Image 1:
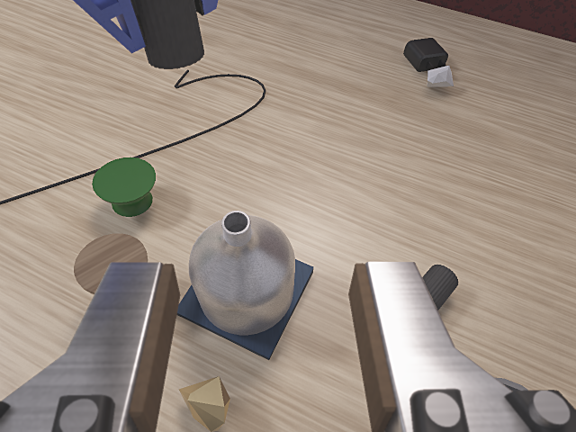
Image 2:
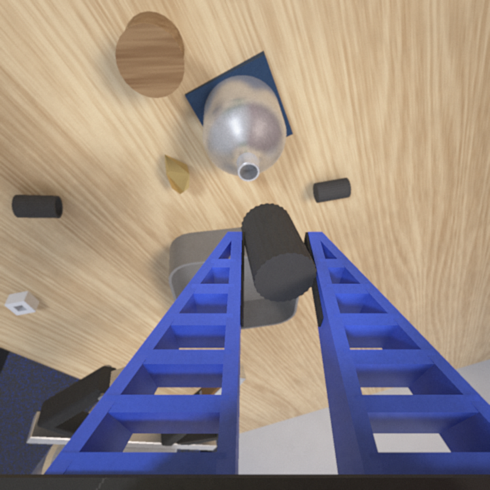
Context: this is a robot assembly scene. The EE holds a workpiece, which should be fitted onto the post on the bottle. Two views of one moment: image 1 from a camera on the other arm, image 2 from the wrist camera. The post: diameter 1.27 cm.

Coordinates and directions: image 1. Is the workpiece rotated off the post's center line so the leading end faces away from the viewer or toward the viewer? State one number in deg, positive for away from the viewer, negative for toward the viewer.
-13
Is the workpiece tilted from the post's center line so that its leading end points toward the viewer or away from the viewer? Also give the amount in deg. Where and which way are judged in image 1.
toward, 13°
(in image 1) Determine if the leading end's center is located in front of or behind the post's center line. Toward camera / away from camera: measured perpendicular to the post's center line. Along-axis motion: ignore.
behind
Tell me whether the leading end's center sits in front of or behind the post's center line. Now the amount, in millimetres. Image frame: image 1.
behind, 22.2 mm
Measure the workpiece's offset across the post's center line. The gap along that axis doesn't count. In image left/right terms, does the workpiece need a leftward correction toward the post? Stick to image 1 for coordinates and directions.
No
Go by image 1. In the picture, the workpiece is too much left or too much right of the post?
Too much left
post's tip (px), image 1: (235, 222)
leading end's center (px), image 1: (176, 56)
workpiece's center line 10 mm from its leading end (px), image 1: (168, 24)
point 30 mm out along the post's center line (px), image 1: (229, 180)
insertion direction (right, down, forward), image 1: [-0.02, 0.54, 0.84]
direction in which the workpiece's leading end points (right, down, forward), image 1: [0.06, 0.71, 0.70]
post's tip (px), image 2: (248, 172)
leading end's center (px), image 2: (266, 225)
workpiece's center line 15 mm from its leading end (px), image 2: (274, 249)
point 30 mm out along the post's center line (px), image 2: (252, 206)
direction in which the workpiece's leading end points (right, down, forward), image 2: [-0.15, -0.57, 0.81]
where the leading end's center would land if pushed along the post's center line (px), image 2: (251, 132)
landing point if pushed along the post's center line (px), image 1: (206, 186)
